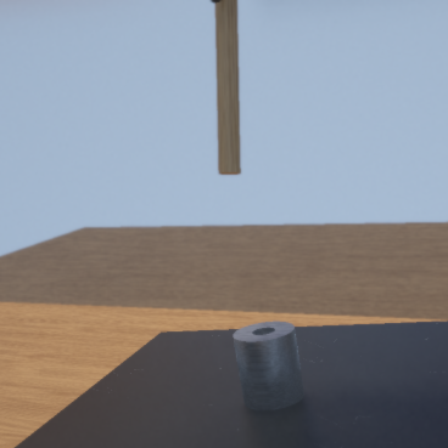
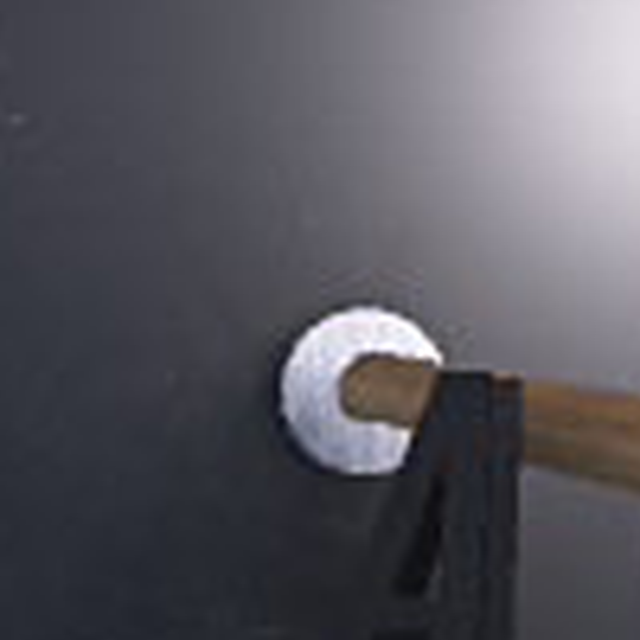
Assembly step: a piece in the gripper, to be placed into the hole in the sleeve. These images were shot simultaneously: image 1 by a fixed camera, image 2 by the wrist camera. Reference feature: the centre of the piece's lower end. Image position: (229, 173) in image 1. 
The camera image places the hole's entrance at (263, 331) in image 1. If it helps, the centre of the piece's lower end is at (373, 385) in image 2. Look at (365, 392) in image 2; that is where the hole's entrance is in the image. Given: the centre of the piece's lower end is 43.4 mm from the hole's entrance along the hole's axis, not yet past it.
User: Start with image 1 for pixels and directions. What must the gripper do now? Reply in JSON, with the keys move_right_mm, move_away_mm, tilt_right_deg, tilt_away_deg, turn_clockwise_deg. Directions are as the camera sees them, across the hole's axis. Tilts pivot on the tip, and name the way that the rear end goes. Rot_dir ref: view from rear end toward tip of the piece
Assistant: {"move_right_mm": 2.5, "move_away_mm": -2.5, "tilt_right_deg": -8, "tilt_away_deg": -14, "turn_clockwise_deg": 0}
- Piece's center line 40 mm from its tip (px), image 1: (226, 17)
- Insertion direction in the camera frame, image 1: [0.13, 0.93, 0.34]
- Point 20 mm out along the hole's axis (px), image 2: (363, 405)
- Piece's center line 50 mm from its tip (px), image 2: (595, 434)
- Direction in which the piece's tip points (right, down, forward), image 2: [-0.25, 0.08, 0.96]
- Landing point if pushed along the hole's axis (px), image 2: (375, 359)
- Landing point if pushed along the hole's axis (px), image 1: (254, 329)
